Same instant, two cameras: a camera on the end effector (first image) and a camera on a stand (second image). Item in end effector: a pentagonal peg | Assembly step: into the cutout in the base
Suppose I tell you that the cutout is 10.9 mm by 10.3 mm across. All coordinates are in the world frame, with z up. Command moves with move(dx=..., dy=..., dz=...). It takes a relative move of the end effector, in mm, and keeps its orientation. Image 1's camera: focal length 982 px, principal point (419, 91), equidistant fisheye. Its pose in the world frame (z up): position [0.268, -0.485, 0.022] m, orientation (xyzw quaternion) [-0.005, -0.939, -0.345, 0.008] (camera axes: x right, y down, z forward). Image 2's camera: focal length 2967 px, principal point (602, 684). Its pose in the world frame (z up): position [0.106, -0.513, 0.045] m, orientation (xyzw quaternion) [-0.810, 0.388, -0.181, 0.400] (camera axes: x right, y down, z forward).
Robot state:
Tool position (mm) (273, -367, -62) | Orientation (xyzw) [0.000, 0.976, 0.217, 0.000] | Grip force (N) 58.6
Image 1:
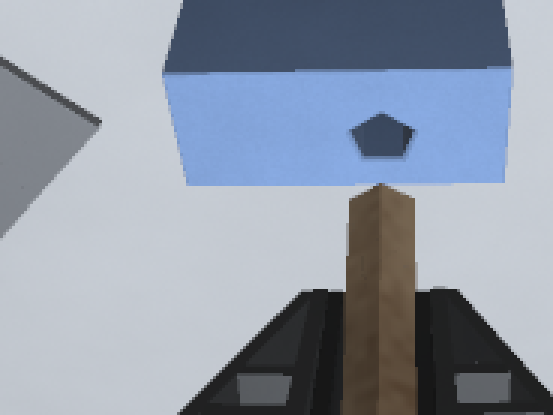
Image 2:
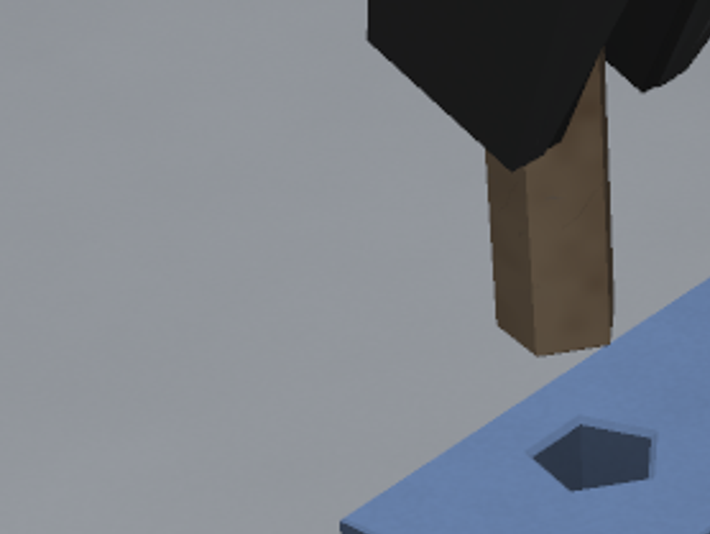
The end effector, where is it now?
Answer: (273, -367, -62)
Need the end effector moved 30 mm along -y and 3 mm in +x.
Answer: move(dx=3, dy=-30, dz=0)
